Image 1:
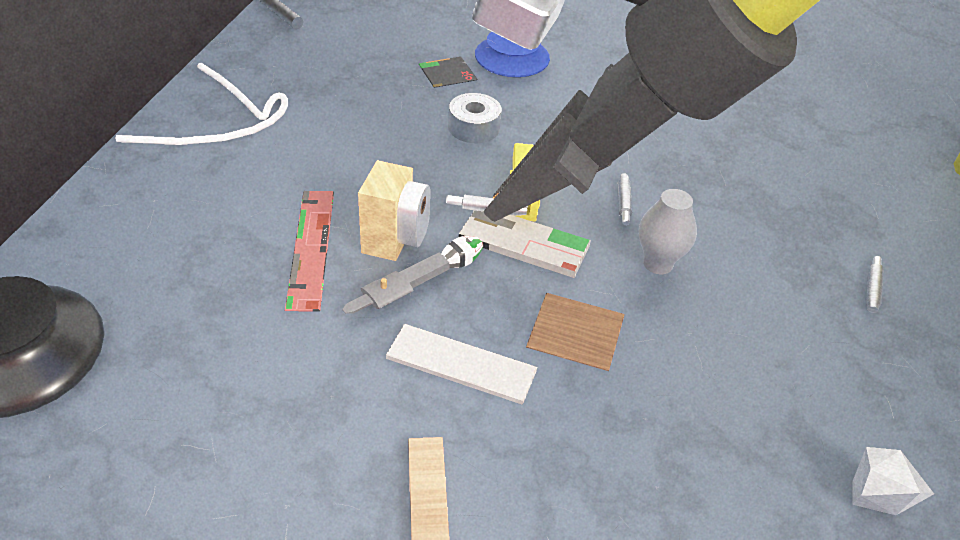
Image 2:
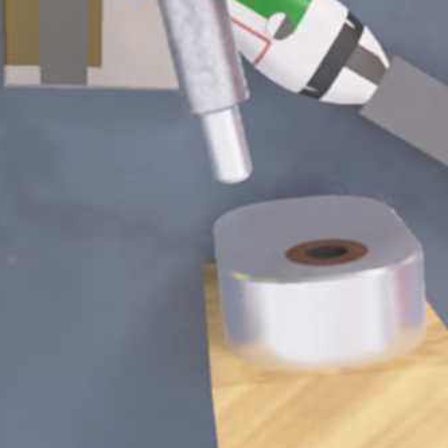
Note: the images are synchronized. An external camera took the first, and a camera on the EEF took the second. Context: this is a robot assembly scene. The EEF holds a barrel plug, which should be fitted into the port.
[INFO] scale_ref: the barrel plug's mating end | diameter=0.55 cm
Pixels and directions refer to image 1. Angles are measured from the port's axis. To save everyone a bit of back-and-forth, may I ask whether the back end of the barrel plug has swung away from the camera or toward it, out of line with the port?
Away
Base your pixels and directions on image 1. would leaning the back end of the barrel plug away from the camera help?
no
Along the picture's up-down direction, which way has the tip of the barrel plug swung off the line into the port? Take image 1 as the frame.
Downward
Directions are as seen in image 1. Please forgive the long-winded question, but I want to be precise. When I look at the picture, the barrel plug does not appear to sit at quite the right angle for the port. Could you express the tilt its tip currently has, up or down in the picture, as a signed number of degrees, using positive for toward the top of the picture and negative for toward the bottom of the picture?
-5°
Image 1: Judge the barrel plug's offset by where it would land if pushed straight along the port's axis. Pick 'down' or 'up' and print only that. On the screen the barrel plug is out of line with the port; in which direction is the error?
up
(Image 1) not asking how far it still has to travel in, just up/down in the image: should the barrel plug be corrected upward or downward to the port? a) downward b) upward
a
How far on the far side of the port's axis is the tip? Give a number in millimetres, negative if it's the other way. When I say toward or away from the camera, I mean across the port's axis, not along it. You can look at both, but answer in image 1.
9.9
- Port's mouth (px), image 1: (423, 205)
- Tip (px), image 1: (446, 199)
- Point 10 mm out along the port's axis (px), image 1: (438, 208)
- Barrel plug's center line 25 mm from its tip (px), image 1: (485, 204)
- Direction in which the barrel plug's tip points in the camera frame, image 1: [-0.99, -0.14, 0.04]
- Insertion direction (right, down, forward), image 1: [-0.96, -0.22, 0.14]
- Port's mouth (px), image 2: (326, 252)
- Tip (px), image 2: (234, 178)
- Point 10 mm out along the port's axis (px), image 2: (321, 184)
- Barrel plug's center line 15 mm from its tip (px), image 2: (210, 76)
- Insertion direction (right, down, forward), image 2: [0.11, 0.97, 0.24]
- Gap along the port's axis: 11.8 mm
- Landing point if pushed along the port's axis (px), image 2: (242, 257)
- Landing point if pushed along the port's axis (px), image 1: (428, 195)
